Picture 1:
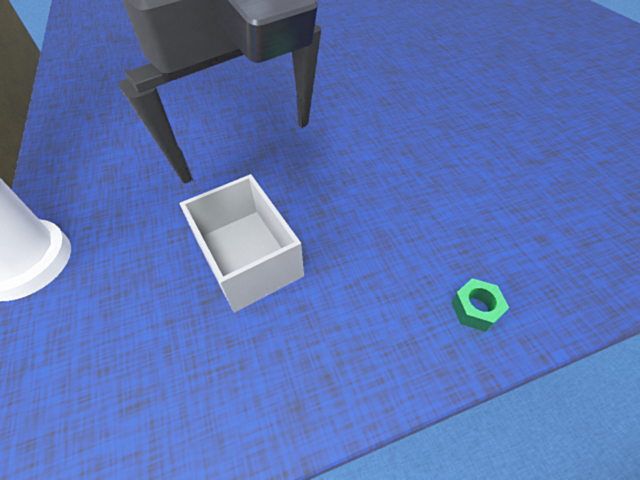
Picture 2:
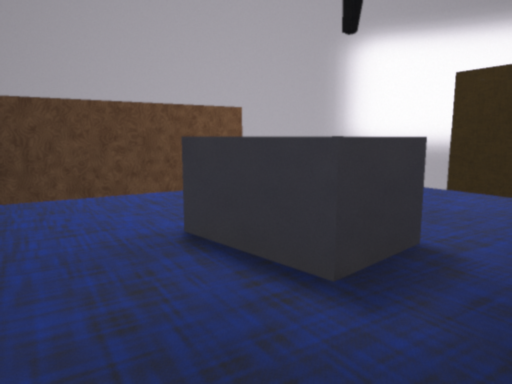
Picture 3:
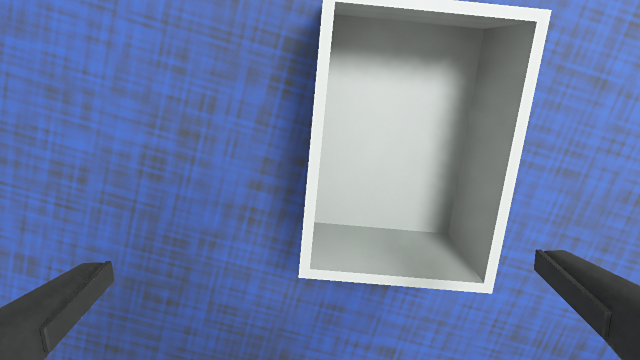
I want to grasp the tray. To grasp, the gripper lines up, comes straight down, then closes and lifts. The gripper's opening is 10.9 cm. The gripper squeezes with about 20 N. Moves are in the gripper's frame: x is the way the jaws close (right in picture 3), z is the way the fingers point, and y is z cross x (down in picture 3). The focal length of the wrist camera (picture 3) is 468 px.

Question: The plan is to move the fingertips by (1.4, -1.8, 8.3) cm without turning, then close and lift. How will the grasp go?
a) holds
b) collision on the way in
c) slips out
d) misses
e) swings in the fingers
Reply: b
